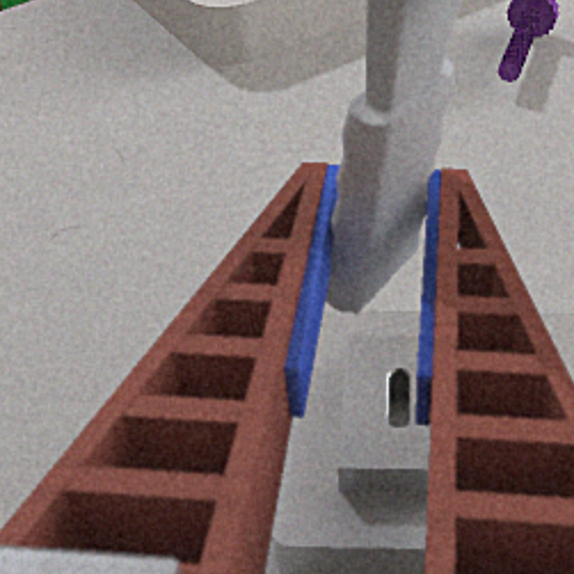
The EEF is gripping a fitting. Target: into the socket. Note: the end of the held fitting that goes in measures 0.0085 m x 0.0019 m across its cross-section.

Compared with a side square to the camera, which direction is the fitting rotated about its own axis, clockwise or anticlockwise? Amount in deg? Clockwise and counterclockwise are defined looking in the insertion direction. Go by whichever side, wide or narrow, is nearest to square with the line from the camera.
Clockwise, 28°
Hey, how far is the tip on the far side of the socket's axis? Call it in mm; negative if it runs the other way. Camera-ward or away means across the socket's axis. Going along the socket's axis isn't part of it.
2.4
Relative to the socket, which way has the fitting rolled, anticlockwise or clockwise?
Clockwise
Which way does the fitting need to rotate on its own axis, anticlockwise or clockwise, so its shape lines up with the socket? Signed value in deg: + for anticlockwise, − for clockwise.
33
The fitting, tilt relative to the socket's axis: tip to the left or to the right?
Left
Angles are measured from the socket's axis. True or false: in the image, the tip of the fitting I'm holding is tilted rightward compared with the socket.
False
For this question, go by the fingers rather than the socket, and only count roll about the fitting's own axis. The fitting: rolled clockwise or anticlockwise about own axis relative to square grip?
Clockwise
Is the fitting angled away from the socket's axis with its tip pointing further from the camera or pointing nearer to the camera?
Further
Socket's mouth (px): [398, 397]
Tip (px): [368, 294]
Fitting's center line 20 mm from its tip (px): [386, 190]
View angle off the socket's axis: 36°
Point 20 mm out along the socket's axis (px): [399, 307]
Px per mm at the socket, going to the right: 6.6
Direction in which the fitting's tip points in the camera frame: [-0.13, 0.77, 0.62]
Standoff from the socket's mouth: 20.1 mm
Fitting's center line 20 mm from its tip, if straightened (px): [366, 183]
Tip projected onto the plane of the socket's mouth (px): [370, 384]
